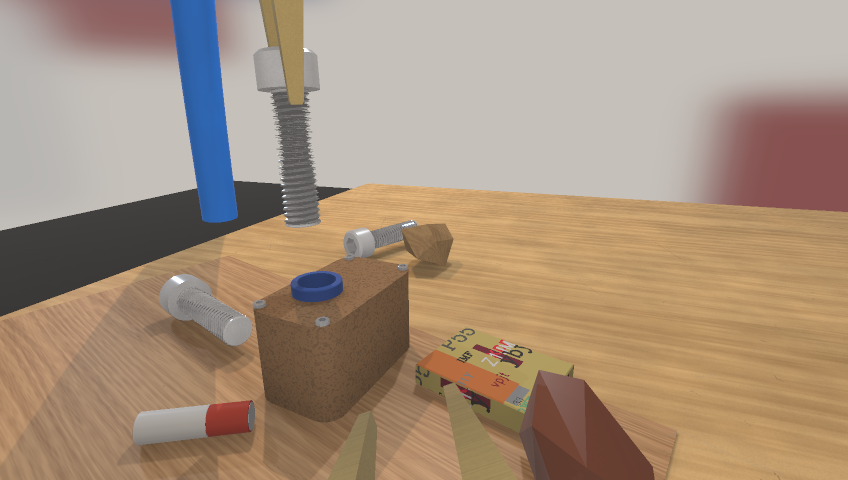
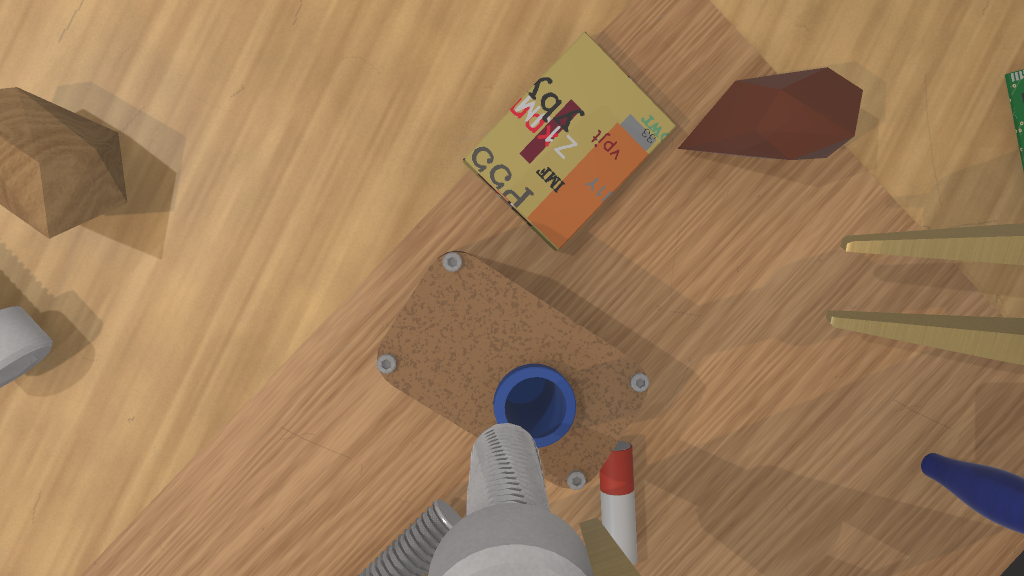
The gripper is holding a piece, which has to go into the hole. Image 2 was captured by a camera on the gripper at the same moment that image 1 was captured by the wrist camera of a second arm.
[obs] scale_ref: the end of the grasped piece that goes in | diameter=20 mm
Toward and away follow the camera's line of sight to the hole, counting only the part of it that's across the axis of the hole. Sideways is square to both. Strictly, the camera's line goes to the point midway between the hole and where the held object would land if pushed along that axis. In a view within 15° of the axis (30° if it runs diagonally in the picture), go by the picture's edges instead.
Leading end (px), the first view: [303, 224]
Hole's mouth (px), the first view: [316, 280]
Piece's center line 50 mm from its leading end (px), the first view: [293, 130]
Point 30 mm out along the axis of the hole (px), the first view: [312, 227]
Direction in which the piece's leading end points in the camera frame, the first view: [0.04, 0.97, 0.23]
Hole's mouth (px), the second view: [535, 407]
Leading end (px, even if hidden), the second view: [505, 455]
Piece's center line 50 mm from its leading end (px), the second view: [508, 533]
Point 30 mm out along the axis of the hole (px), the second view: [548, 433]
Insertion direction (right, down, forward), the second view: [-0.09, -0.07, 0.99]
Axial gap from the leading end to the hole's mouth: 28.5 mm
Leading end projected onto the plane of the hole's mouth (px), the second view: [498, 428]
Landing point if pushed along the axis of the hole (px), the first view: [307, 272]
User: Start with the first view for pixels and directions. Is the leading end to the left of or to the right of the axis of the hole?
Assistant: Left
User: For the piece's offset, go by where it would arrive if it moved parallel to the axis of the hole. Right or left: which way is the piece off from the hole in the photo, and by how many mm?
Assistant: Left, 4.5 mm
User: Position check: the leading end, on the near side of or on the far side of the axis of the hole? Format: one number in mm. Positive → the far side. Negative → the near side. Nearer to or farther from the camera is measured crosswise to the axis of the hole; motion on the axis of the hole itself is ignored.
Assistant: 13.5
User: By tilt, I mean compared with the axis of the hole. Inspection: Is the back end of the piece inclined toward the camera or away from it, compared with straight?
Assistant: The back end is inclined 4° away from the camera.
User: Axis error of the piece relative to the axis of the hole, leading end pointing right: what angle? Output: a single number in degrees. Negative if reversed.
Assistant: 1
